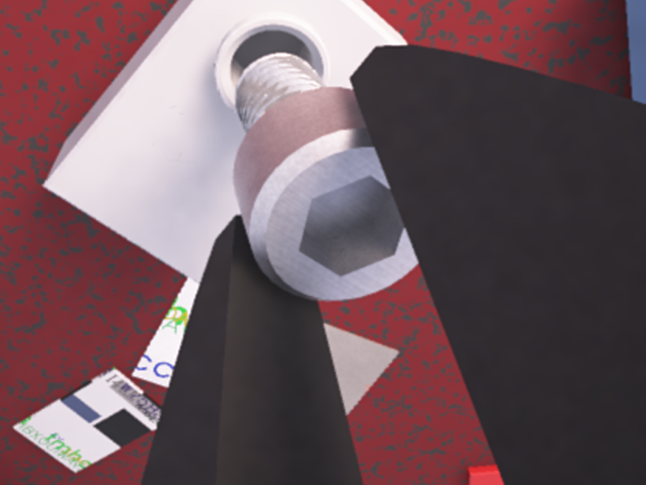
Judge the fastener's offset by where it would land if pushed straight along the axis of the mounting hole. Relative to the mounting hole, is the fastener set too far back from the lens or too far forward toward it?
Too far back from the lens, 1 mm.

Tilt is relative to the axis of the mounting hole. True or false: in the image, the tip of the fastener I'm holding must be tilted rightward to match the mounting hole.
True

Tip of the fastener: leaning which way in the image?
Left

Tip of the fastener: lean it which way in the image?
Right
